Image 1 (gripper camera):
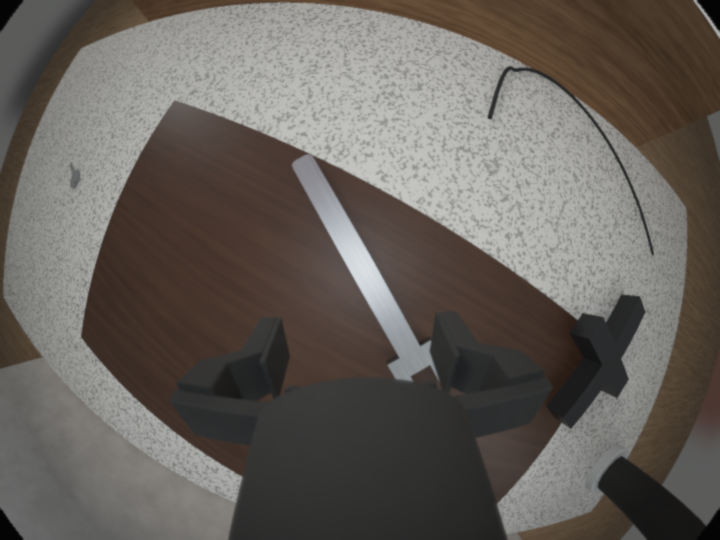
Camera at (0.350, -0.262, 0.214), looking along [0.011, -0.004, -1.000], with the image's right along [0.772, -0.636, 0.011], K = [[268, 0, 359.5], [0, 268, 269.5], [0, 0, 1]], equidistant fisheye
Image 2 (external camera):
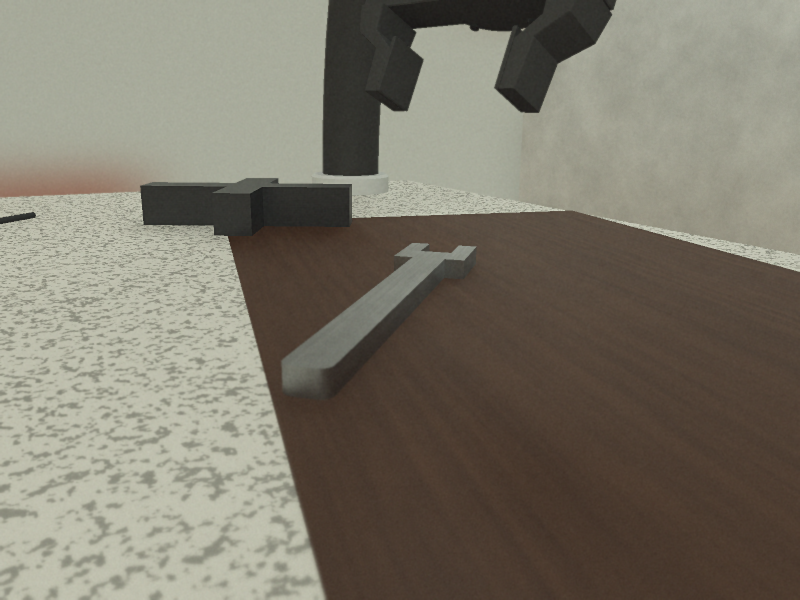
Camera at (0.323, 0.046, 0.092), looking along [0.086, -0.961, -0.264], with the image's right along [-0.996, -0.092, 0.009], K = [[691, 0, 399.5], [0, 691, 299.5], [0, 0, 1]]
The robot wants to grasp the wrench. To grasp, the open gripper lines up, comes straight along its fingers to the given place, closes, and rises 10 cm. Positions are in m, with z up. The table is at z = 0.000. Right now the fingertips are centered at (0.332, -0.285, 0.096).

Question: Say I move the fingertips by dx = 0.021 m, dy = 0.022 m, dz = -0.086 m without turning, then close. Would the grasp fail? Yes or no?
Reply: Yes

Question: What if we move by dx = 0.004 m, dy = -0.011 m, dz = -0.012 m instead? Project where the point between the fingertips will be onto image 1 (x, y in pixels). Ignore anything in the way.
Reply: (378, 341)

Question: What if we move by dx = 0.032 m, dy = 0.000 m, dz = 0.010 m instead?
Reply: (418, 293)
